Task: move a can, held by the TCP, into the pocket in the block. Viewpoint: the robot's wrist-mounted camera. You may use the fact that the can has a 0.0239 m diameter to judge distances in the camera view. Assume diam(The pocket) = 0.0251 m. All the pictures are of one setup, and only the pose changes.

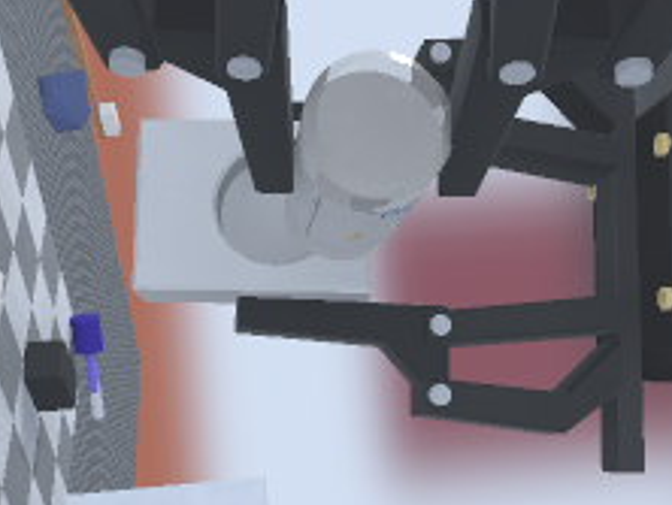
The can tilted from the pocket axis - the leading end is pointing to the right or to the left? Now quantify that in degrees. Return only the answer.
left, 6.5 deg
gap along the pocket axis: 1 mm

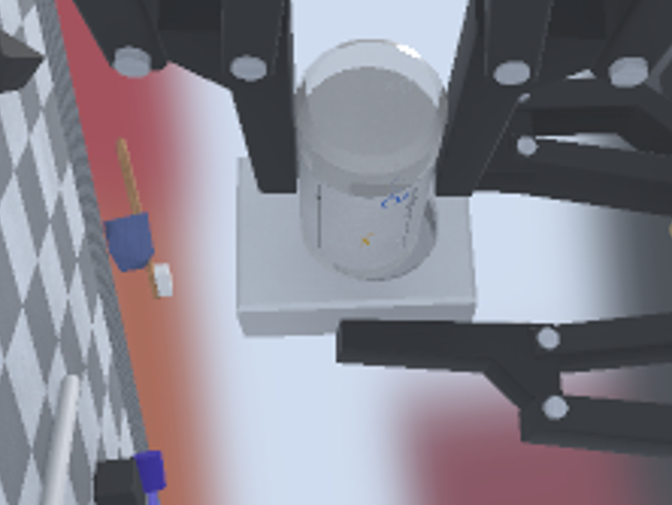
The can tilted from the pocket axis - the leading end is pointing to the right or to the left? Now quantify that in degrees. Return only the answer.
left, 3.0 deg
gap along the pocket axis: 3 mm

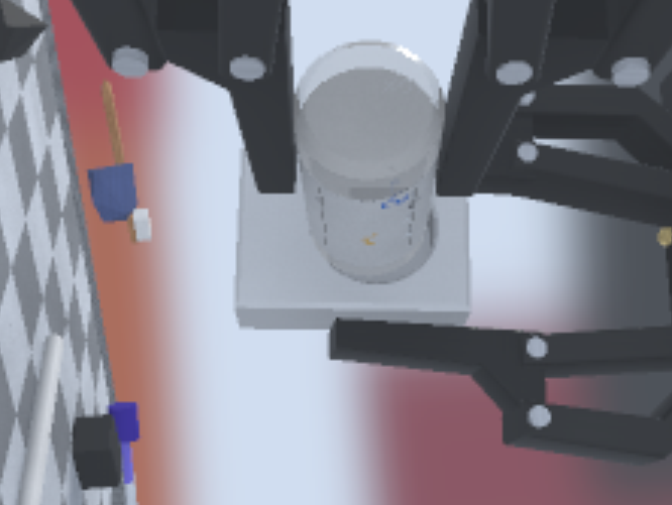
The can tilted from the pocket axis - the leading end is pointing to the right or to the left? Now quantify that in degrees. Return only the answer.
right, 2.4 deg
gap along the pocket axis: 6 mm

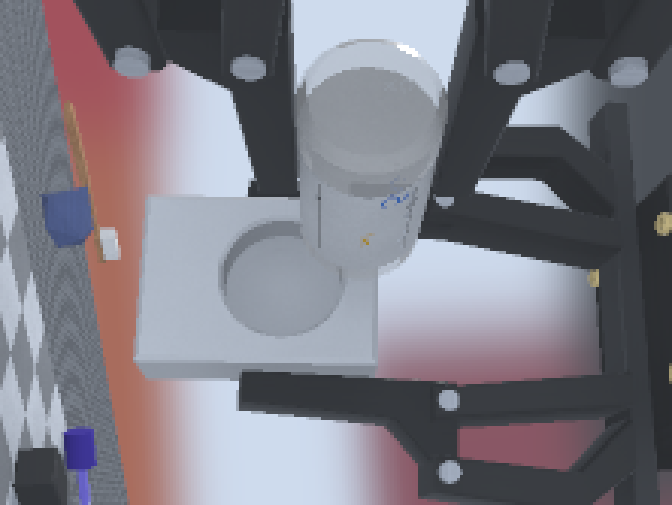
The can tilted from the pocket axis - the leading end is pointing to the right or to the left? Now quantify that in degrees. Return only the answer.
0.0 deg
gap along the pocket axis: 4 mm

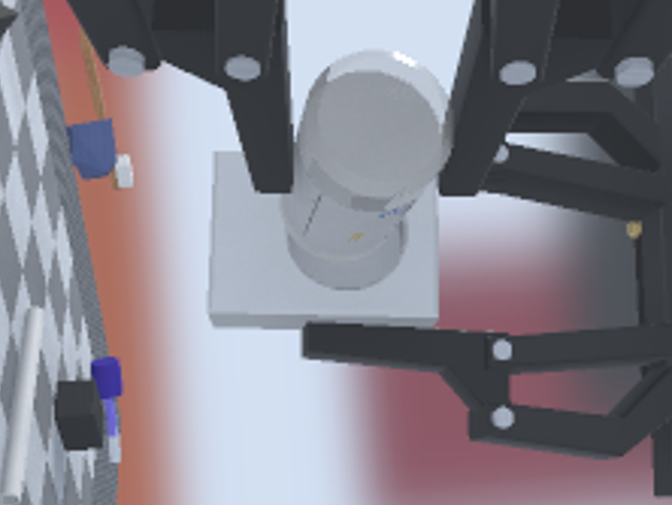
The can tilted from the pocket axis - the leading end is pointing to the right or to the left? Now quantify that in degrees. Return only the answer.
left, 6.6 deg
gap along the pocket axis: 10 mm
